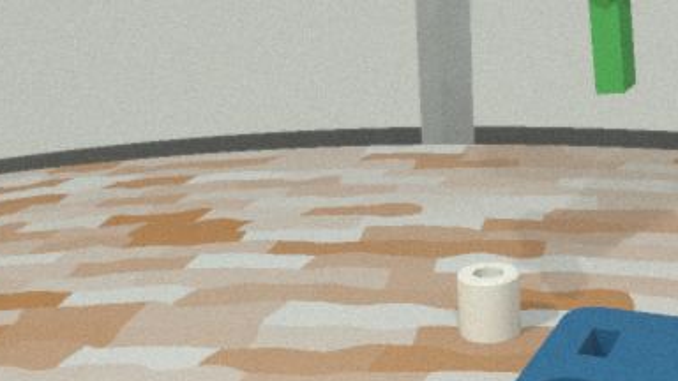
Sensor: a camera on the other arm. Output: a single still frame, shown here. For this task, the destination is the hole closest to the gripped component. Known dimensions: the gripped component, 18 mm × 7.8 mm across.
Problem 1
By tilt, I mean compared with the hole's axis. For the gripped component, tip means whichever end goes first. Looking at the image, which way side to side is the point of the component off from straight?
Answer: Right
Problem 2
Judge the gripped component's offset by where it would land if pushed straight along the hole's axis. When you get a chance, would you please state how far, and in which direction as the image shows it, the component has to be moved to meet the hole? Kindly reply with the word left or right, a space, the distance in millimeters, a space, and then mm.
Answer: left 3.4 mm
